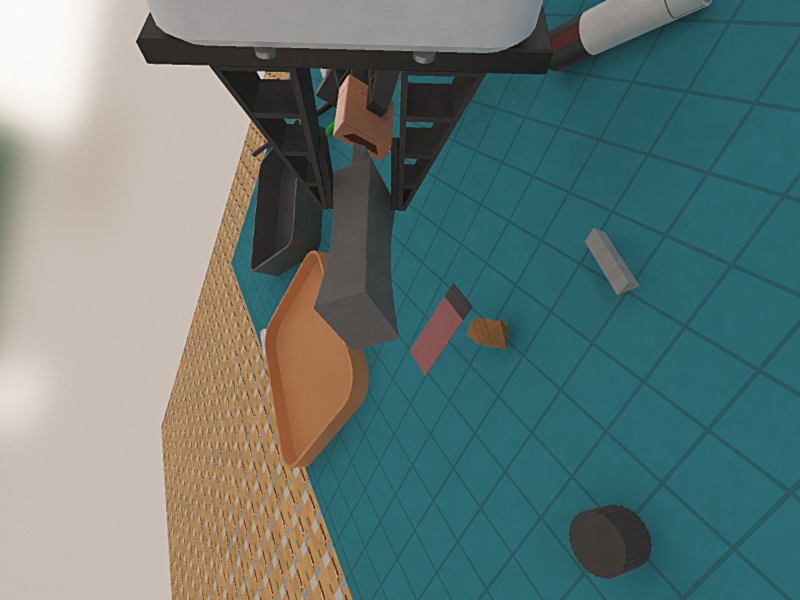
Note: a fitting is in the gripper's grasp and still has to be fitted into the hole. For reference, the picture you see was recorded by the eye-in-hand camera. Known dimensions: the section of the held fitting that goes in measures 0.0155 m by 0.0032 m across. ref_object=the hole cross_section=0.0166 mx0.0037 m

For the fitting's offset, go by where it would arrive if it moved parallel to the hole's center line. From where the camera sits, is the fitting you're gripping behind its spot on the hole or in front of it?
In front
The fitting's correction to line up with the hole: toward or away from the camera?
Away
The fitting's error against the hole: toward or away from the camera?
Toward
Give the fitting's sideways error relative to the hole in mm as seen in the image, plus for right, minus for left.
+2.0 mm
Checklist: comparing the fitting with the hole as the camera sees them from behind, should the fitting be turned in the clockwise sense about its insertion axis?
No
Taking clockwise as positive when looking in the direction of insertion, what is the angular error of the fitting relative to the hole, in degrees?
32°
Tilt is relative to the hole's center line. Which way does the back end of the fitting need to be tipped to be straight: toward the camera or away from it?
The back end needs to be tipped away from the camera.
